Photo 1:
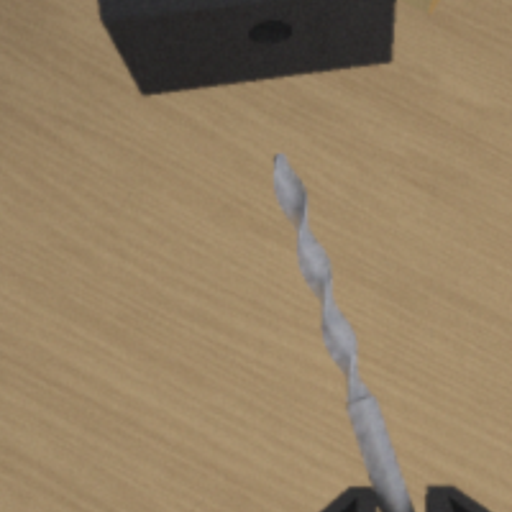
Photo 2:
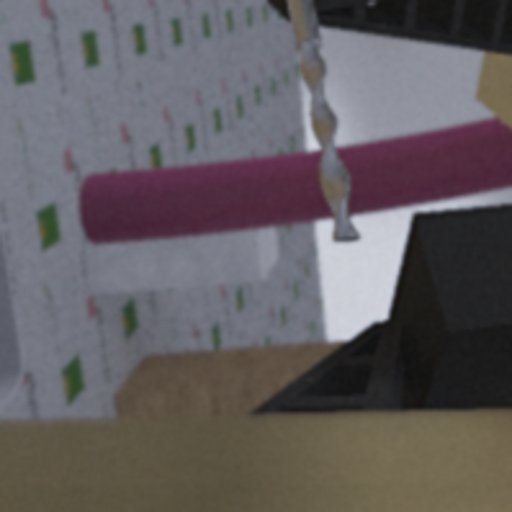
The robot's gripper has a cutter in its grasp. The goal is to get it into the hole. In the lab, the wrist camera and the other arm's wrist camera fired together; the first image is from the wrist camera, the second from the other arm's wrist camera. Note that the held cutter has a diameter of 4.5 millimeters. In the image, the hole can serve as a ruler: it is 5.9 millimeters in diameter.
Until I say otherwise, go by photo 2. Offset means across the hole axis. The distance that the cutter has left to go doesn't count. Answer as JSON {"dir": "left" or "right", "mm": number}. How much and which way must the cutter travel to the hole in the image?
{"dir": "right", "mm": 17}

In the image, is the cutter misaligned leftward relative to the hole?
Yes

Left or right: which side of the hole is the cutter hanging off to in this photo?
left

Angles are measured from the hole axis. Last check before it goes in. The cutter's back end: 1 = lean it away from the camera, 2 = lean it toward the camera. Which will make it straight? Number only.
1

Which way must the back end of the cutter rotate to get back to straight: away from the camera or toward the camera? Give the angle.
Away from the camera, 9°

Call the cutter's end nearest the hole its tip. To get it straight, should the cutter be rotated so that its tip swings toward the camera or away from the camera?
Toward the camera

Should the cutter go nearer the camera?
No

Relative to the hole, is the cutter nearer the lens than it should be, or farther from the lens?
Nearer

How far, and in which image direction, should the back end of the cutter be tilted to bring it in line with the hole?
3° to the left
